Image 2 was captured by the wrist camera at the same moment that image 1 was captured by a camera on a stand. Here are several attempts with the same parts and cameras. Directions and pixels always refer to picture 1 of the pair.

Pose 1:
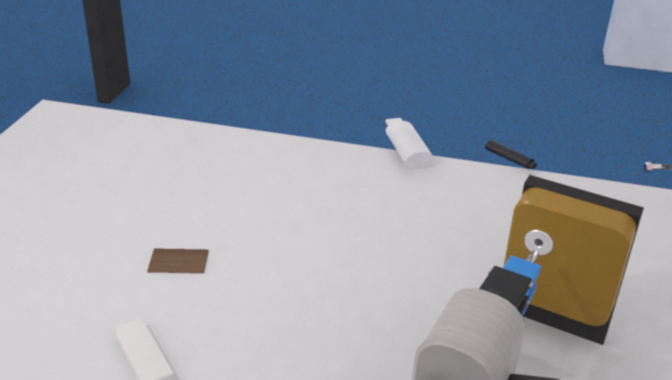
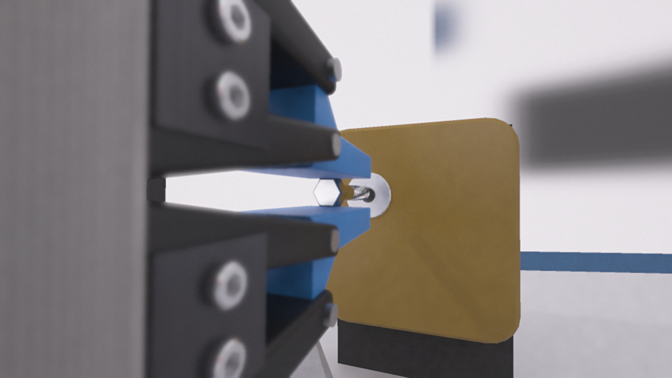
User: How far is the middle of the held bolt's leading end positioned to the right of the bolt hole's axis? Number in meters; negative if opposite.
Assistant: 0.002

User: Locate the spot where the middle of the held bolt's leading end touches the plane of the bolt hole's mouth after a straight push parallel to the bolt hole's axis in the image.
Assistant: [541, 242]

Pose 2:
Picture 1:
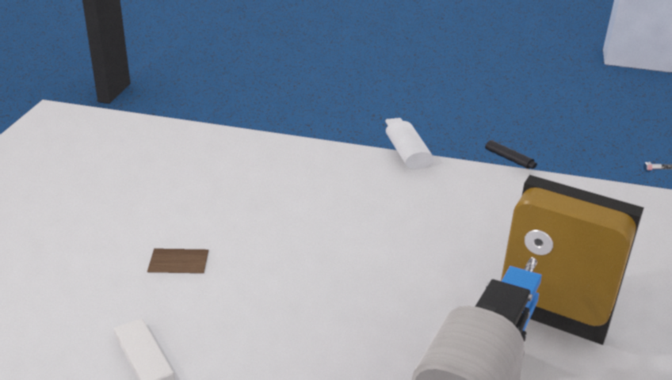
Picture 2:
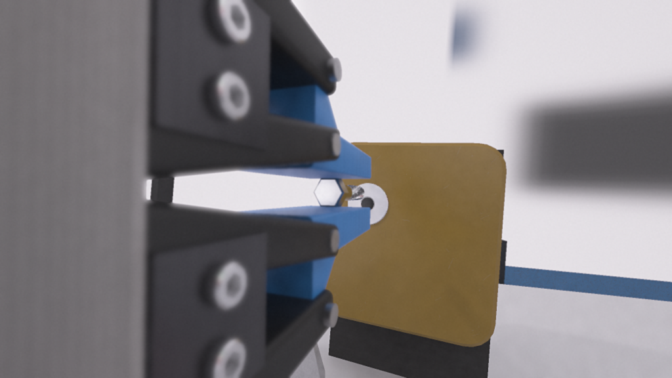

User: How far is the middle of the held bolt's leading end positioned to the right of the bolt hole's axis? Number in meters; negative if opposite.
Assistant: 0.003

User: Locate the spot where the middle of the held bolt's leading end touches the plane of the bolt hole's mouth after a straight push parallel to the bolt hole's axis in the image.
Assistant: [544, 239]
